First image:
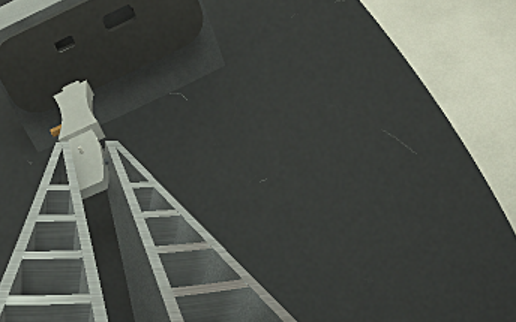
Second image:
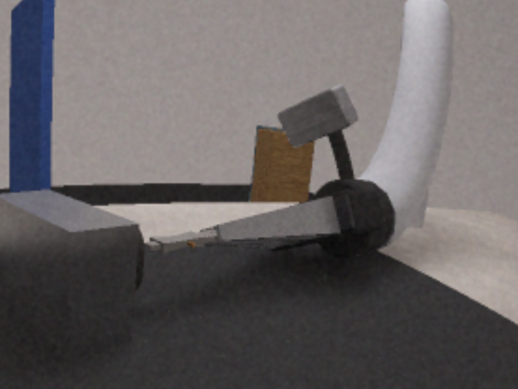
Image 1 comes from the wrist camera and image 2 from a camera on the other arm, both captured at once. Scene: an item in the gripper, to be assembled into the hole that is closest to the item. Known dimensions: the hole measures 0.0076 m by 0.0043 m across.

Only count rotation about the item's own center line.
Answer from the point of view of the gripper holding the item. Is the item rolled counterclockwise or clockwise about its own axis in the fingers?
Counterclockwise
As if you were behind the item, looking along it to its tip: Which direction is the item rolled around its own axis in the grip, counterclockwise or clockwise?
Counterclockwise
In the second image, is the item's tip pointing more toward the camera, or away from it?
Toward
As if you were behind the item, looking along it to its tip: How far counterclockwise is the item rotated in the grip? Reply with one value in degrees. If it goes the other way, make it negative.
28
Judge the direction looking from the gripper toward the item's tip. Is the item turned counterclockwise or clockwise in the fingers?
Counterclockwise
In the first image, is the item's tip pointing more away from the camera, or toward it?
Away
